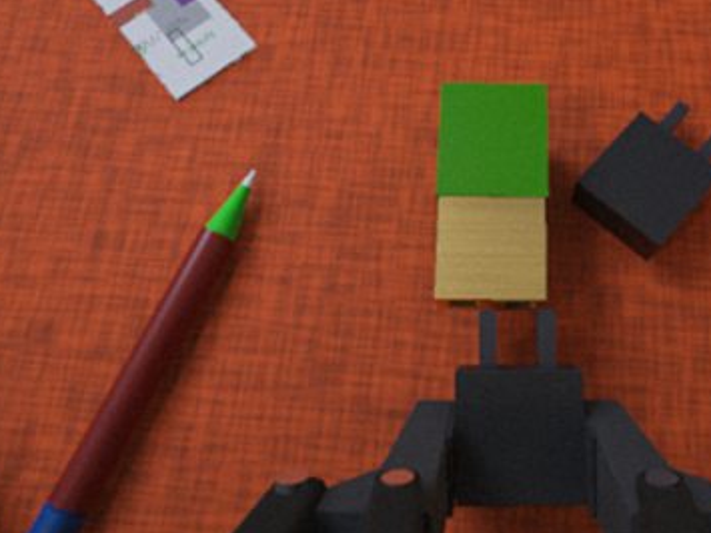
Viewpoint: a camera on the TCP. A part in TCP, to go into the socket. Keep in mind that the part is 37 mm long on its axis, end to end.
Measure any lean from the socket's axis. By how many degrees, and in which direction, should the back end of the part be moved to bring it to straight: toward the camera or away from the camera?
12.0°, toward the camera
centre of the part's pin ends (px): (516, 309)
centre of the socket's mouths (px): (490, 304)
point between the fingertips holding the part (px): (517, 435)
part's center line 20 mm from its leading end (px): (518, 408)
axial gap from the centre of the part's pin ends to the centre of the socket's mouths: 1.6 mm
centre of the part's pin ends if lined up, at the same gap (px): (490, 312)
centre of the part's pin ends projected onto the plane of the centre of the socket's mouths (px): (516, 302)
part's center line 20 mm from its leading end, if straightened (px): (516, 409)
